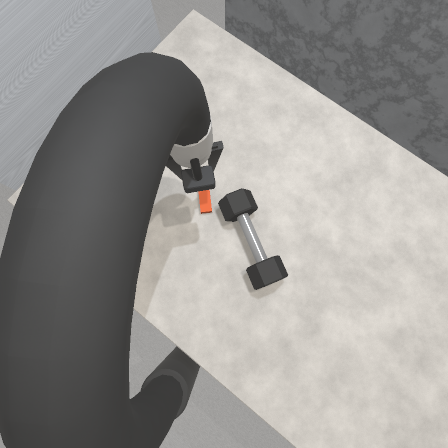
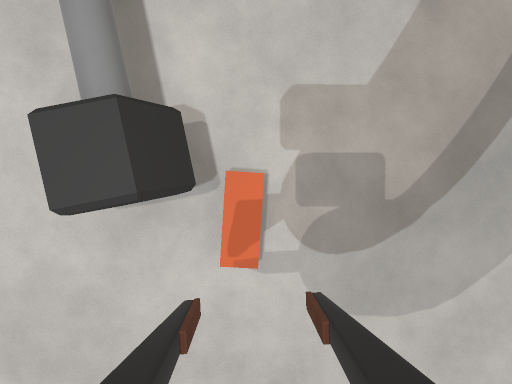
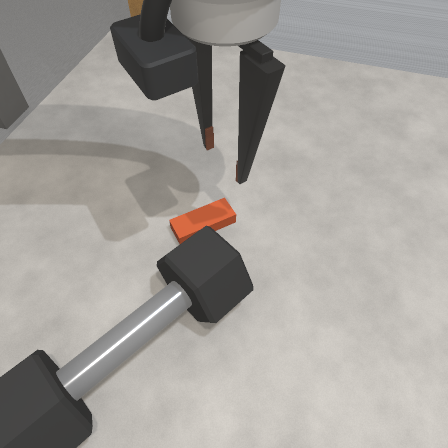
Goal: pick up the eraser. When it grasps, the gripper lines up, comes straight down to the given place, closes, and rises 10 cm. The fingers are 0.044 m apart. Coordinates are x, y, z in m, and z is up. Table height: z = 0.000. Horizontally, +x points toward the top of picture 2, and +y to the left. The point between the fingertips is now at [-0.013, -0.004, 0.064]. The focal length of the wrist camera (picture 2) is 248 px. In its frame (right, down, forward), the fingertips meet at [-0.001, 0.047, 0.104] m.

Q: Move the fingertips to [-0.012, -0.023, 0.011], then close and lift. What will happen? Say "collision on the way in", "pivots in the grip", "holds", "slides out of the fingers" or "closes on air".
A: collision on the way in

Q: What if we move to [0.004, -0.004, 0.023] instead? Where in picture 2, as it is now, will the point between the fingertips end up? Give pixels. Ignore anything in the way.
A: [251, 240]
